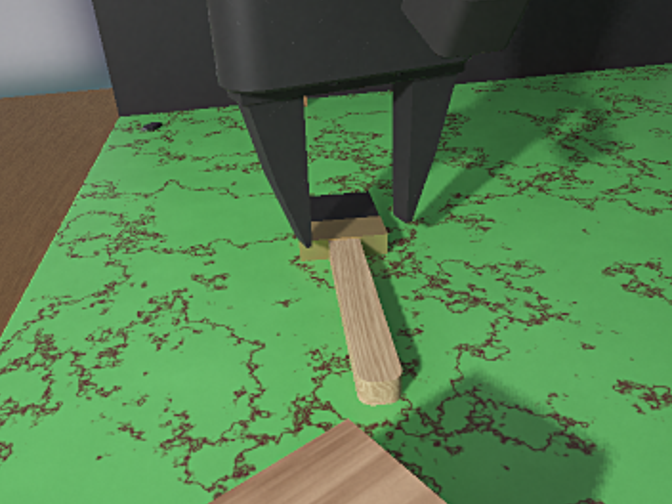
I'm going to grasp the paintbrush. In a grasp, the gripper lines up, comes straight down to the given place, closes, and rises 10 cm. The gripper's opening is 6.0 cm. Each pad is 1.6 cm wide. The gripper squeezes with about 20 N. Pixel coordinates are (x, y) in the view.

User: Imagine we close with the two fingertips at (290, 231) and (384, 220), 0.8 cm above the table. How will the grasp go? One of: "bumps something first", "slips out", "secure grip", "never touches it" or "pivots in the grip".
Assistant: secure grip
